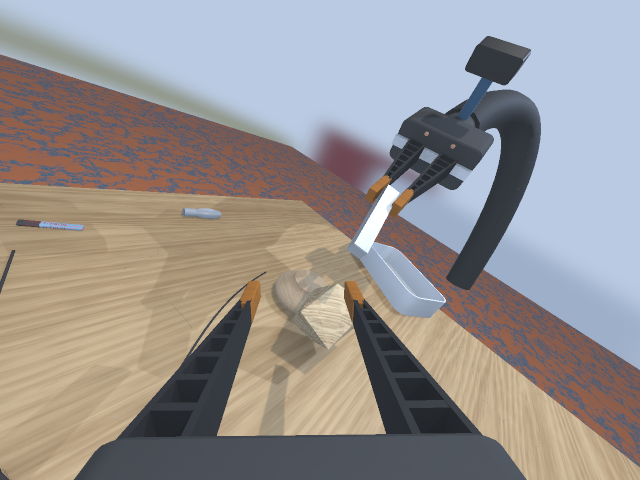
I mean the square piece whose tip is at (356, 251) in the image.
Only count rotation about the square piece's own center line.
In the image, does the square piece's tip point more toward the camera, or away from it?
Toward
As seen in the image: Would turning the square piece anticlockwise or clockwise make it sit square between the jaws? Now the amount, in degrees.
Anticlockwise, 18 deg
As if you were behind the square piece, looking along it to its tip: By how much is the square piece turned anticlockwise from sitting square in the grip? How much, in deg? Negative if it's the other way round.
18
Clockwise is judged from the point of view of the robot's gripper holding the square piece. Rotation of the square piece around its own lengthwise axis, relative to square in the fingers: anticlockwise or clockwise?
Anticlockwise
